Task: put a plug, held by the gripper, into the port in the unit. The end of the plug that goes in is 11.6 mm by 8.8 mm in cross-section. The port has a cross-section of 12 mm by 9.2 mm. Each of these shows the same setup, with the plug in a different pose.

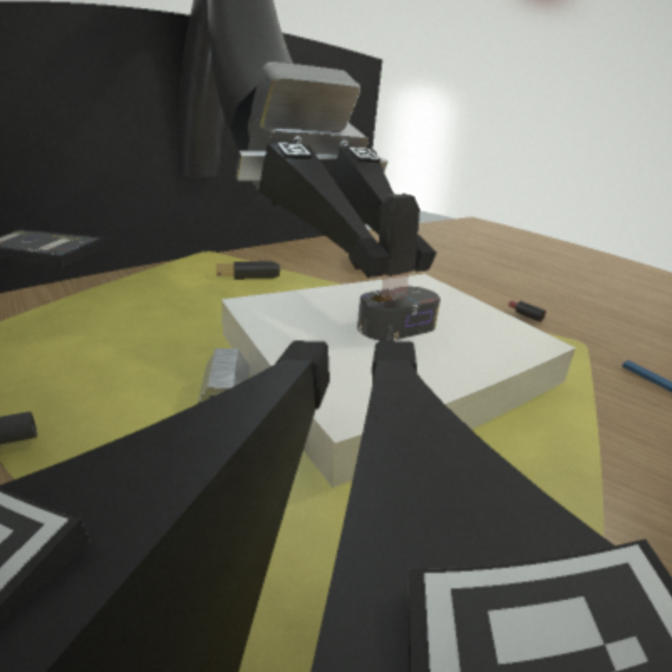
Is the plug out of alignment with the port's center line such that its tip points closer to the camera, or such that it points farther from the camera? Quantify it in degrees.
farther, 5°
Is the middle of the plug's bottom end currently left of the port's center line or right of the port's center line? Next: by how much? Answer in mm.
right, 5.6 mm
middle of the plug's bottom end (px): [394, 297]
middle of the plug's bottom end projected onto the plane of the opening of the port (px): [393, 299]

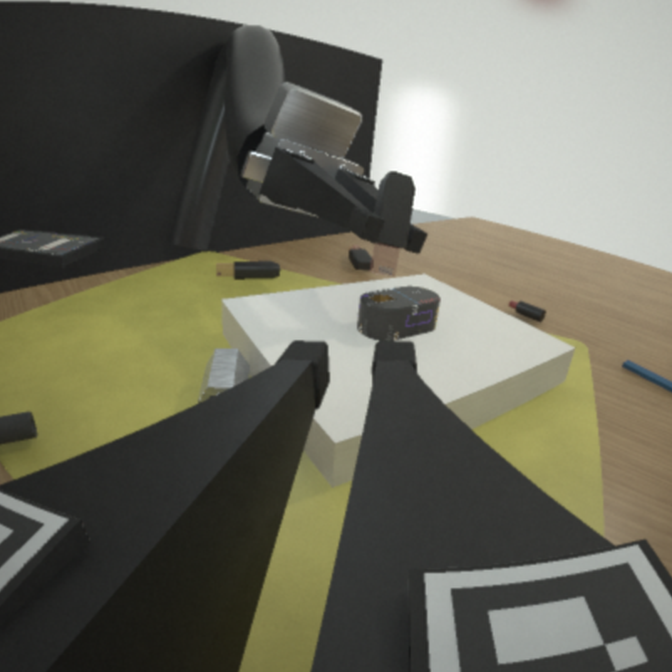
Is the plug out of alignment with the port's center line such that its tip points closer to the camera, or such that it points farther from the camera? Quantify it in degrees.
closer, 20°
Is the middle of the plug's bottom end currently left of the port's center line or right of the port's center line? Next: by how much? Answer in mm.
left, 1.8 mm
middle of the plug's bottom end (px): [382, 274]
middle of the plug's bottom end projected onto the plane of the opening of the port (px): [379, 296]

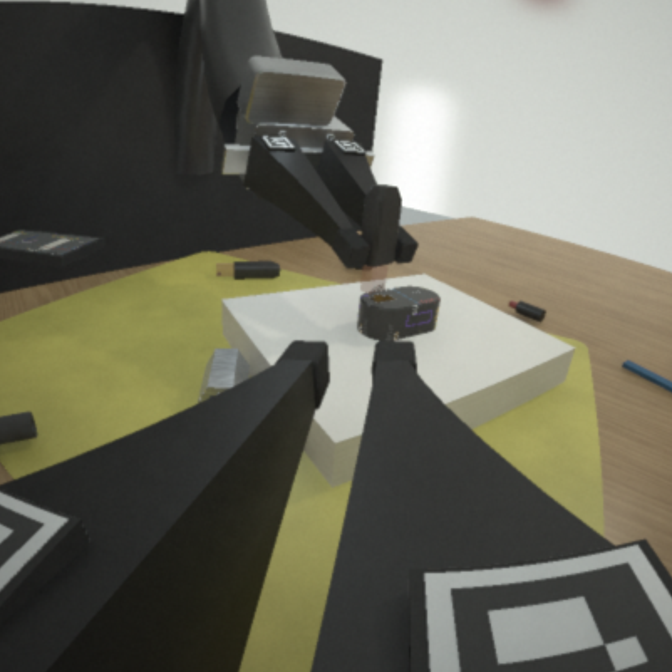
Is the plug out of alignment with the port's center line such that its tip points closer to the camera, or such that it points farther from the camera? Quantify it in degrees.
0°
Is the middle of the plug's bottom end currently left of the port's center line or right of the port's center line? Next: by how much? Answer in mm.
left, 5.7 mm
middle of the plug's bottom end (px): [372, 290]
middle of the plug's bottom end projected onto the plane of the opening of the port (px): [371, 299]

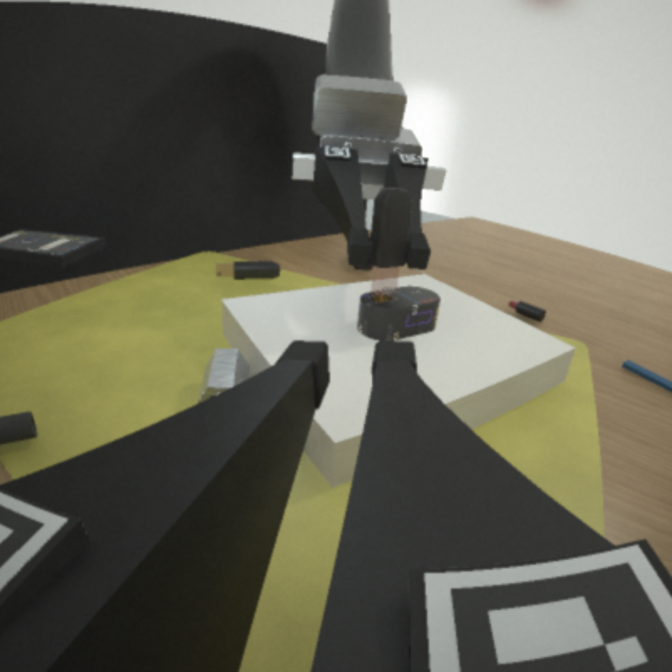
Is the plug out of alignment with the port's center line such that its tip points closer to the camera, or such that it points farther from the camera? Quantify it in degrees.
closer, 2°
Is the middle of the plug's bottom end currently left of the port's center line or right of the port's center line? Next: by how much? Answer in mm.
right, 0.1 mm
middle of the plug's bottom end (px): [383, 292]
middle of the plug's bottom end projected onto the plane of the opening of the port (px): [383, 298]

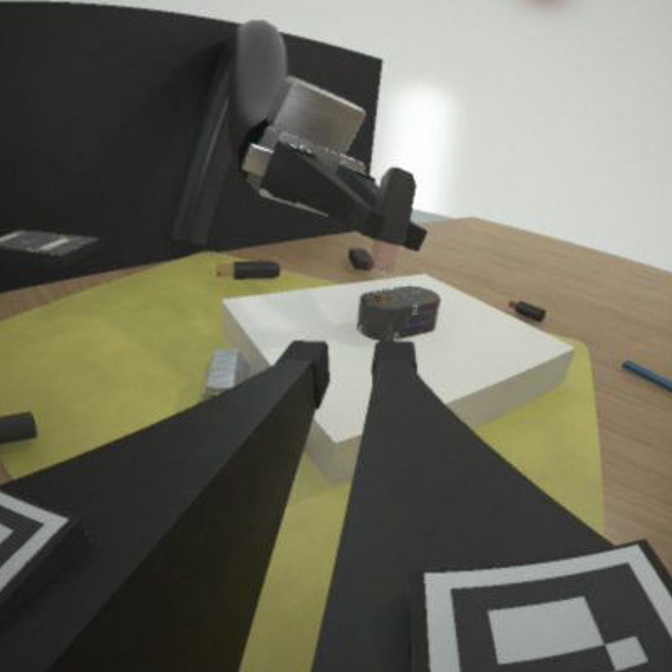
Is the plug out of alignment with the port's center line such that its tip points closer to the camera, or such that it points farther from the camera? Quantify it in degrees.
closer, 20°
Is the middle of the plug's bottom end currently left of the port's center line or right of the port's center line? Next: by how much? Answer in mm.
left, 2.8 mm
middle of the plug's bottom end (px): [380, 271]
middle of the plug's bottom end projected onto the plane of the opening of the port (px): [377, 298]

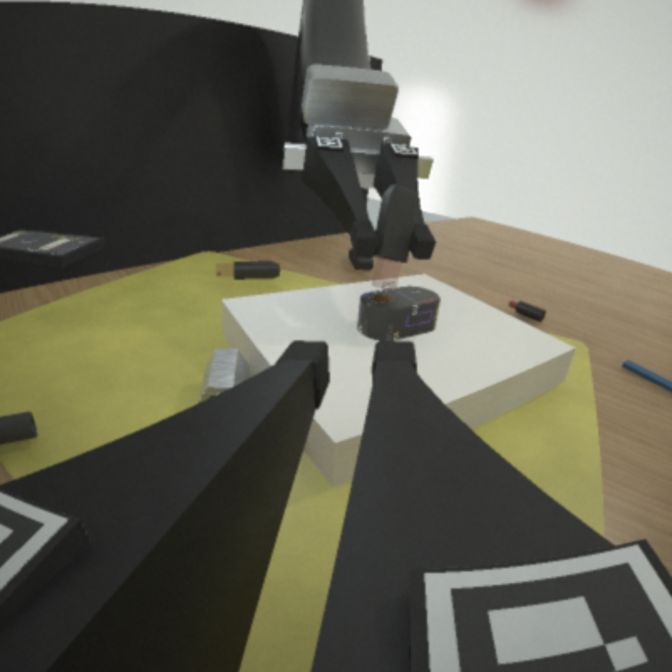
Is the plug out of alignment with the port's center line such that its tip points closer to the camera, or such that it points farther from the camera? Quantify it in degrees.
closer, 22°
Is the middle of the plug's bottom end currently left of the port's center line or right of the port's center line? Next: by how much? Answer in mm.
left, 0.1 mm
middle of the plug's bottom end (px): [383, 288]
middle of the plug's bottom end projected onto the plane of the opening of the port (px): [382, 298]

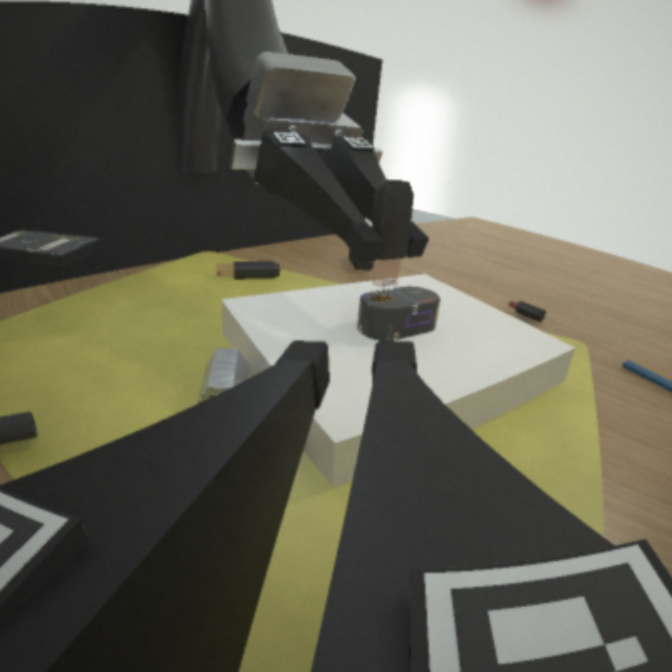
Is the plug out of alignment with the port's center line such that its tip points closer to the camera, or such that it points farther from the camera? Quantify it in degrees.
0°
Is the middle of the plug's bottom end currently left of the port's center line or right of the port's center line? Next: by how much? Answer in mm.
0.0 mm
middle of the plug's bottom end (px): [384, 284]
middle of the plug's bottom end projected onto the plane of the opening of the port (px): [382, 298]

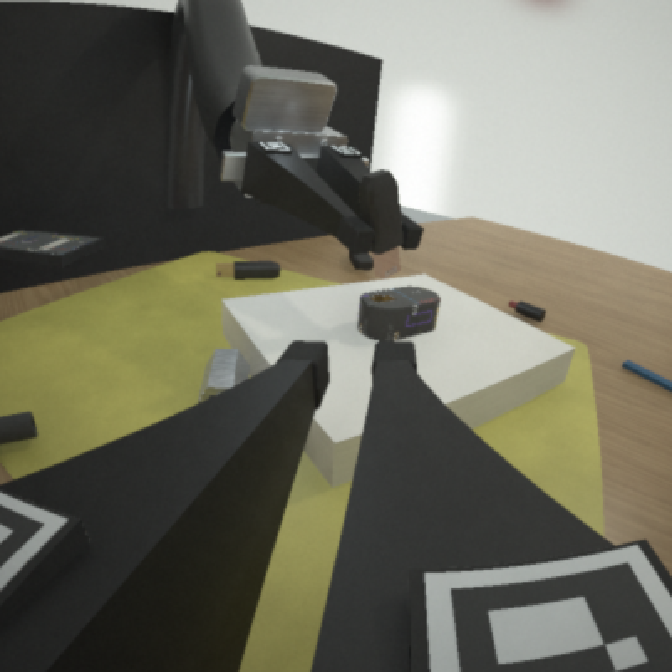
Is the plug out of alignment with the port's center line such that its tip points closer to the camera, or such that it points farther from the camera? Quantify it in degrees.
farther, 10°
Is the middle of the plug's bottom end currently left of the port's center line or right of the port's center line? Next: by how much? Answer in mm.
right, 1.0 mm
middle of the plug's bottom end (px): [387, 273]
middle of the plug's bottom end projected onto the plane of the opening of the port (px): [385, 296]
